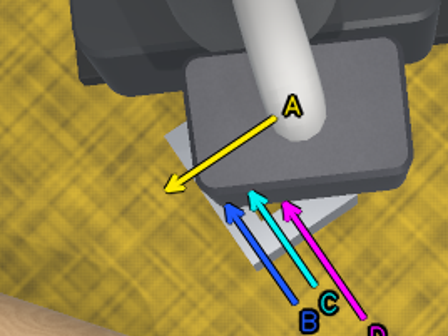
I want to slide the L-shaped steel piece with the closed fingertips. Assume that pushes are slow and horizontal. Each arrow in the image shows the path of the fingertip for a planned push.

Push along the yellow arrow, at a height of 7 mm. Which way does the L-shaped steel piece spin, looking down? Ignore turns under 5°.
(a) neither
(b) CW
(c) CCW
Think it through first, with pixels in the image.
The push goes from (273, 118) to (167, 189).
In the image, it goes mostly left.
The center of mass is at (256, 202).
The push's line passes above the center of mass.
Pushing left, above the center of mass, turns it counterclockwise.
Answer: c
